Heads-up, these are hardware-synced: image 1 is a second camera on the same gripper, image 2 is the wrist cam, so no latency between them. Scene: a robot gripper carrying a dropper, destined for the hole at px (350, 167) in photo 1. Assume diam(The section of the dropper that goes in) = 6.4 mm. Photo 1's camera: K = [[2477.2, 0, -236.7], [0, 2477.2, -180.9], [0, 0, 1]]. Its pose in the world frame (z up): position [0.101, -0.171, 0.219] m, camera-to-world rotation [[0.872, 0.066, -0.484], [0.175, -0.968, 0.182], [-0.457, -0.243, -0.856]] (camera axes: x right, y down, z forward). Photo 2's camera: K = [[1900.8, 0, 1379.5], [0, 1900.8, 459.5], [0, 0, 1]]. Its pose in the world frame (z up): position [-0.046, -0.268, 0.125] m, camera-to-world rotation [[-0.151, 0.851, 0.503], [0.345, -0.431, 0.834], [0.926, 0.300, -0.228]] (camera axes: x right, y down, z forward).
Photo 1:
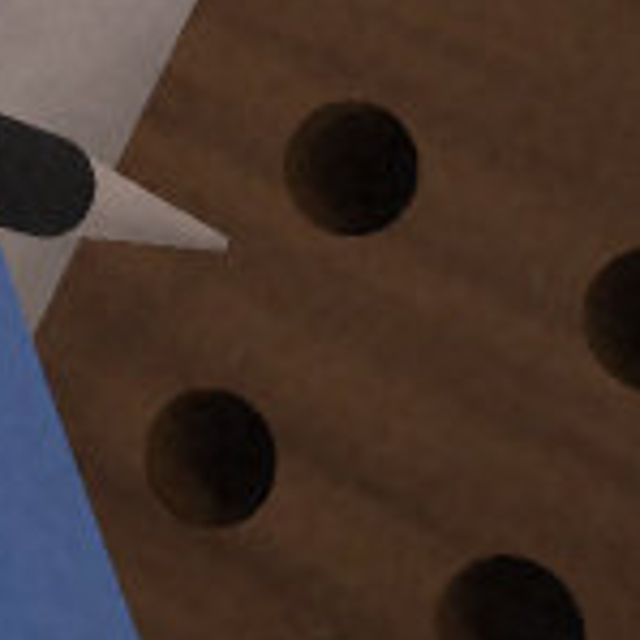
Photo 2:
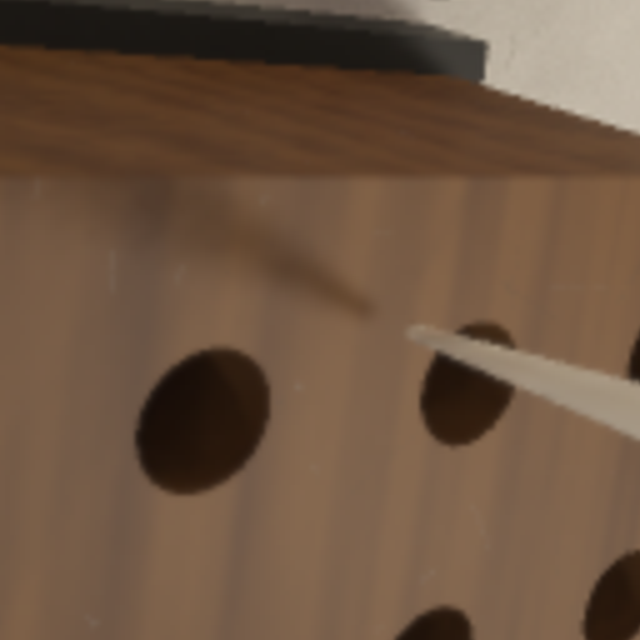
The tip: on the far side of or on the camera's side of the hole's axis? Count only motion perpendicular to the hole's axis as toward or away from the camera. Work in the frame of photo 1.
far side
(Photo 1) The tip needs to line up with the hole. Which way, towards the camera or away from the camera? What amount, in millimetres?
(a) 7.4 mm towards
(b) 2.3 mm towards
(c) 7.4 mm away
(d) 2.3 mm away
a
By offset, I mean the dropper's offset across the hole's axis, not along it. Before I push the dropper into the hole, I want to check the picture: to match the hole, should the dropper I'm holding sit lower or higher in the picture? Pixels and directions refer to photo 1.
higher
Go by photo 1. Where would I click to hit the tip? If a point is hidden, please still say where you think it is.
(220, 242)
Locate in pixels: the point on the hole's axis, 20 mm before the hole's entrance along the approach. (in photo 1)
(285, 136)
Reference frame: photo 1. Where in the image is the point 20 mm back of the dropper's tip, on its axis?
(144, 217)
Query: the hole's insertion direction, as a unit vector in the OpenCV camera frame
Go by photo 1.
[0.46, 0.24, 0.86]
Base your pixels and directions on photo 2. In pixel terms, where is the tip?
(412, 331)
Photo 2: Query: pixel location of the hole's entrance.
(471, 384)
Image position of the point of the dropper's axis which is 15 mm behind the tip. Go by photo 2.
(563, 383)
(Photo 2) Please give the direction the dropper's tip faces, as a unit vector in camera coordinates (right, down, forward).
[-0.93, -0.30, 0.23]
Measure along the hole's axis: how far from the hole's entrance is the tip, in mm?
2.4 mm
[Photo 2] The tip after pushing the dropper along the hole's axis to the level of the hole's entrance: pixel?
(388, 322)
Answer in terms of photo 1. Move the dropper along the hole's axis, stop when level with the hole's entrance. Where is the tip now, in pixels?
(229, 245)
